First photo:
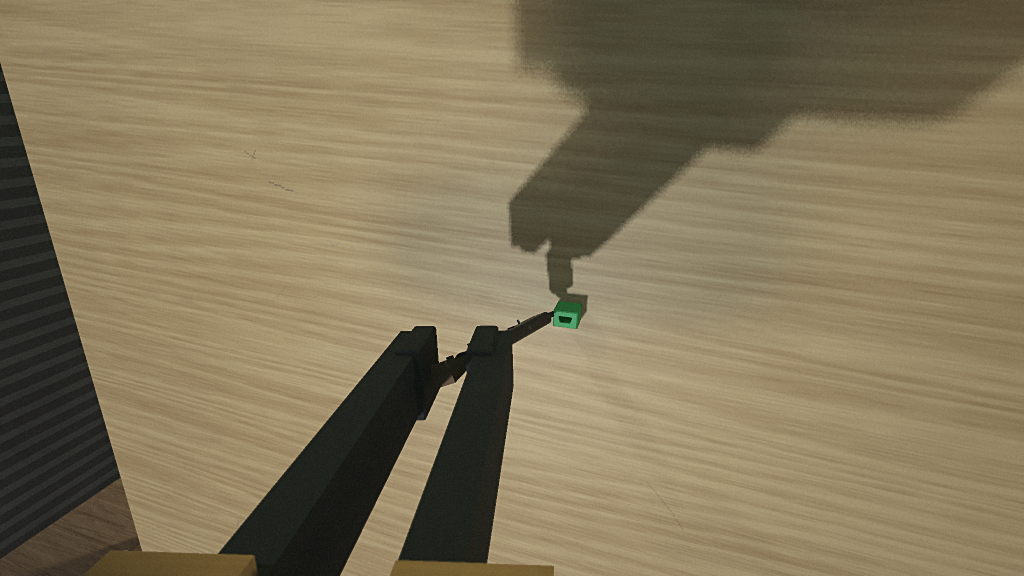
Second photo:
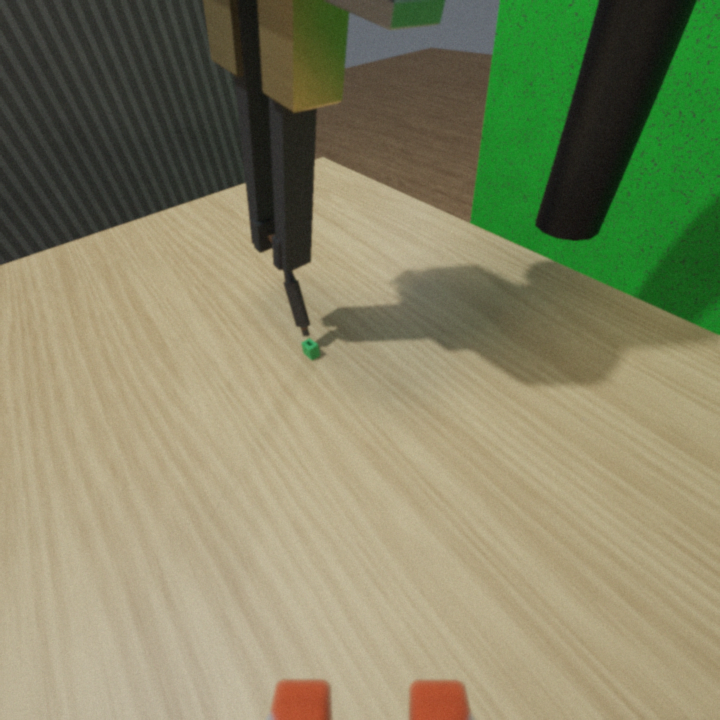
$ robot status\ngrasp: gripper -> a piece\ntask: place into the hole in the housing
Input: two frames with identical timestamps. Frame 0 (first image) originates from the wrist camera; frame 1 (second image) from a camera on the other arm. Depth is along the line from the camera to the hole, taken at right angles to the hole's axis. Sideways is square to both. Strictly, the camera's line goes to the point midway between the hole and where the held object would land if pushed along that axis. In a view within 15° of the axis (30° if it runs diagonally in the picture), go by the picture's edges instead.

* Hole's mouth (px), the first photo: (565, 319)
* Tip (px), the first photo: (549, 315)
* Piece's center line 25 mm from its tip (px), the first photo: (514, 334)
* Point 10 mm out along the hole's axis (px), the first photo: (559, 330)
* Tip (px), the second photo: (306, 335)
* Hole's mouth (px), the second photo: (309, 343)
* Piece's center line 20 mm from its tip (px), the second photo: (297, 306)
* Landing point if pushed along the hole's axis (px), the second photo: (306, 337)
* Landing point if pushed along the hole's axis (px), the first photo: (550, 313)

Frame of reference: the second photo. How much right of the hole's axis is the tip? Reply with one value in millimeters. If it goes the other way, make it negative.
-0.9

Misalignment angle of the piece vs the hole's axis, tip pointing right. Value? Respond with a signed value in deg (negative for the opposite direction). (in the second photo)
3

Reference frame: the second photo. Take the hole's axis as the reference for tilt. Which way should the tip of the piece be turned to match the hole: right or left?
Left

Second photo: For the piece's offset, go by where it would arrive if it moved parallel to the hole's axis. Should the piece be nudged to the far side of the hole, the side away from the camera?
No

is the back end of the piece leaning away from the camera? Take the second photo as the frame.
yes

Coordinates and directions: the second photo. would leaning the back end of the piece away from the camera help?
no

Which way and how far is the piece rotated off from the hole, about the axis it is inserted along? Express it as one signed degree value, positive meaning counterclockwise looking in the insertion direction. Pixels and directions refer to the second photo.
+30°

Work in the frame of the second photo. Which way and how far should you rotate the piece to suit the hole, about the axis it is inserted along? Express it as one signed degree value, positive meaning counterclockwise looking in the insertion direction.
-30°

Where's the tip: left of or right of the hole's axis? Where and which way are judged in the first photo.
Left

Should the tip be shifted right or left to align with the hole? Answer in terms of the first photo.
Right
